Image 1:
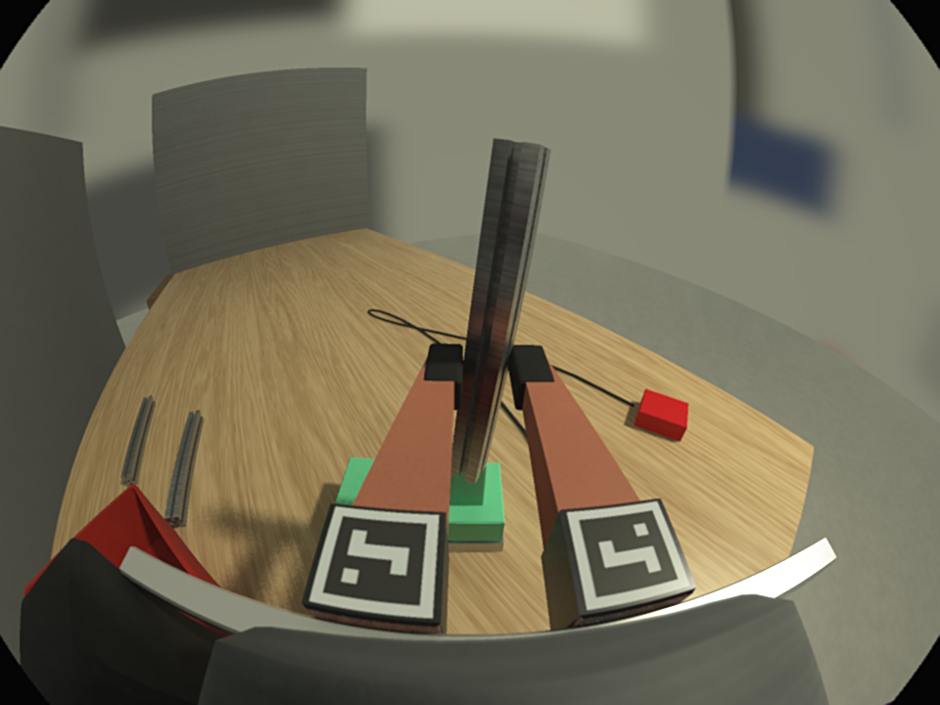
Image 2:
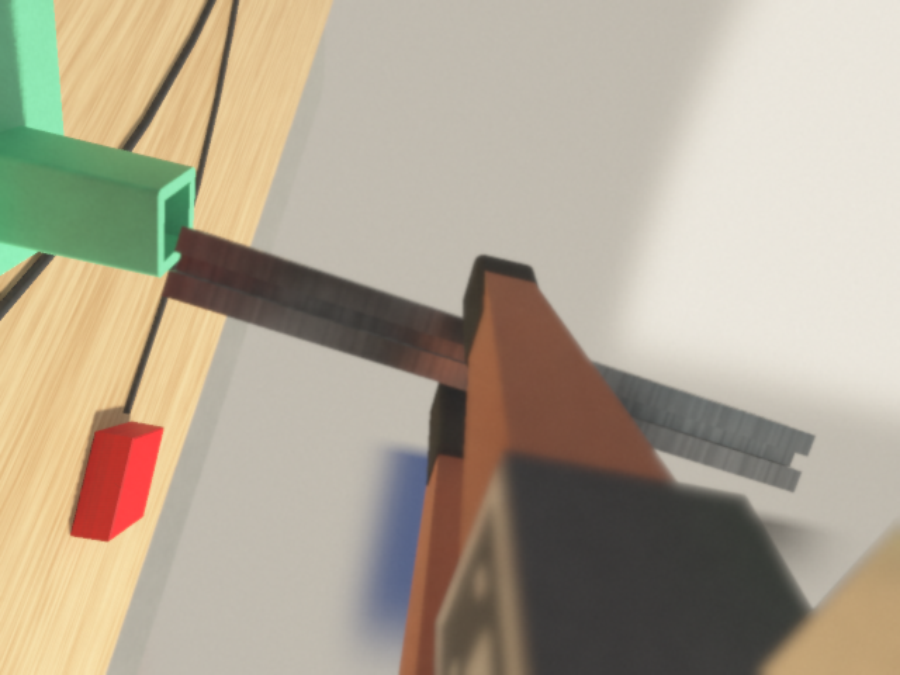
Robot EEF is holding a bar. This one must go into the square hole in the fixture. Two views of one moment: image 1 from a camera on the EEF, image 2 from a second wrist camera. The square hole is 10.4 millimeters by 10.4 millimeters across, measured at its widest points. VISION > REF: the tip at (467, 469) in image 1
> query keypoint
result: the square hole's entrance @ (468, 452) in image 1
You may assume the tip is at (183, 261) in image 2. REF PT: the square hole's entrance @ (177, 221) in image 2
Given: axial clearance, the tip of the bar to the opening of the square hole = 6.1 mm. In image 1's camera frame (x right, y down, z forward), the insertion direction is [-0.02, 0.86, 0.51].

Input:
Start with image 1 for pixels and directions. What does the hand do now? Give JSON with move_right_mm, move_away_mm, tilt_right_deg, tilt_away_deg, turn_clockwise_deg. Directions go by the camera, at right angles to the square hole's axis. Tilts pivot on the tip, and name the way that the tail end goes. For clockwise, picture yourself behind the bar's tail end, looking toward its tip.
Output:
{"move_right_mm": 0.0, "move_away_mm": 13.6, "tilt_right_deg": -6, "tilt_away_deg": 1, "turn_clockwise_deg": -25}

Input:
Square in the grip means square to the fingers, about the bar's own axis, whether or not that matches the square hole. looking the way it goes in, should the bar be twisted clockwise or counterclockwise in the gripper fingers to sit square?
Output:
counterclockwise

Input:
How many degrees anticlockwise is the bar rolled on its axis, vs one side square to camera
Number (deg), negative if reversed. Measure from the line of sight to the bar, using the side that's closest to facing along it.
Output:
-17

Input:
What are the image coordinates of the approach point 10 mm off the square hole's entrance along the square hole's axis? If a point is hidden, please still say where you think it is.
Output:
(468, 435)

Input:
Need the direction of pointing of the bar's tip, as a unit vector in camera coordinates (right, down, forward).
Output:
[-0.12, 0.84, 0.53]

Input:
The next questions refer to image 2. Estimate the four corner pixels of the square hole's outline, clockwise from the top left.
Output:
(164, 200), (190, 181), (188, 238), (163, 262)

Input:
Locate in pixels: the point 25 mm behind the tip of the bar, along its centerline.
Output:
(350, 315)

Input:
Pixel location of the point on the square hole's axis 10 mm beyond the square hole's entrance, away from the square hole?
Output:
(239, 235)

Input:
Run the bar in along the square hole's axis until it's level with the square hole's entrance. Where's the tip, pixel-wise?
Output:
(139, 251)

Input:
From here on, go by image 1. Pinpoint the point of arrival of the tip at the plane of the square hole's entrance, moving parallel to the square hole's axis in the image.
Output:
(467, 479)

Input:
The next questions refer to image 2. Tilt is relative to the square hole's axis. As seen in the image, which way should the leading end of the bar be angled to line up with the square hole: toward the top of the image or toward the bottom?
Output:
bottom
